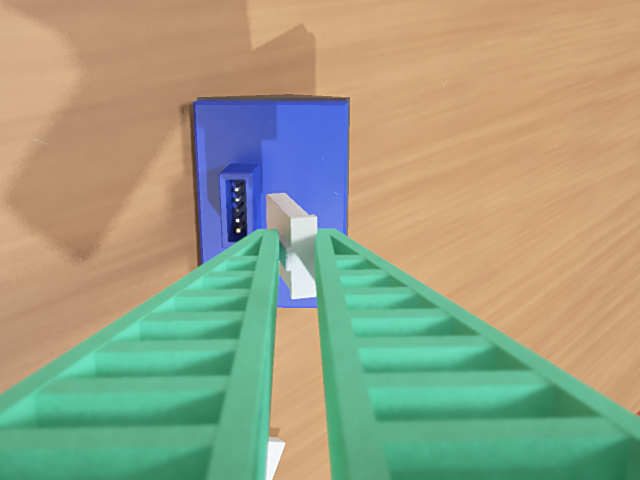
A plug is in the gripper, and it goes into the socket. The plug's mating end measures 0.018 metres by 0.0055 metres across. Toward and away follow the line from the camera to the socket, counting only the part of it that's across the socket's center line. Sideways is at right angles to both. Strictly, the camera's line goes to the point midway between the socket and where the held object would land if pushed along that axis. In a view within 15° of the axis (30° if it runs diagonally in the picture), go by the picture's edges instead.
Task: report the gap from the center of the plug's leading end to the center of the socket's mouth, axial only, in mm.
5.5
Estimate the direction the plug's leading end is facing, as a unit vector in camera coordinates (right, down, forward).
[-0.28, -0.28, 0.92]
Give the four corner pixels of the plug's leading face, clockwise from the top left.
[265, 193], [285, 192], [286, 255], [267, 257]
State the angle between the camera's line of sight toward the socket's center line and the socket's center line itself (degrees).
16
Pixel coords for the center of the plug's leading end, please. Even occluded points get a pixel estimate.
[276, 225]
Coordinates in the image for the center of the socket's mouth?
[236, 211]
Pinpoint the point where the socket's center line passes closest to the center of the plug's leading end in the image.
[233, 216]
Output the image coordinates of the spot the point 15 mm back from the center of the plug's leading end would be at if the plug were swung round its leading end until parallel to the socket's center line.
[270, 240]
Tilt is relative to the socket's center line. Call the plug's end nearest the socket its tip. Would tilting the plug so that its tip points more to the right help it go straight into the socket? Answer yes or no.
yes
